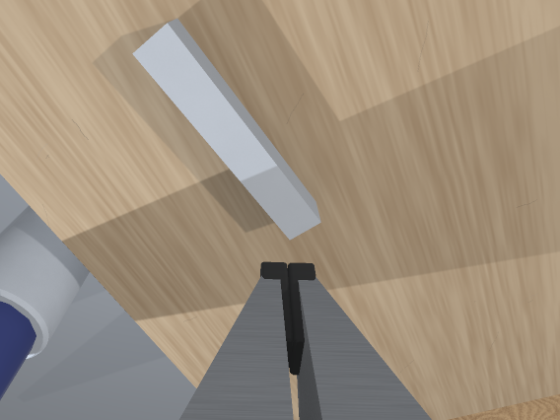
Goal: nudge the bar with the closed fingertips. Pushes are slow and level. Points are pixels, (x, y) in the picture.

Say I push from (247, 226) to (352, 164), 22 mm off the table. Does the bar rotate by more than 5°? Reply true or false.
true
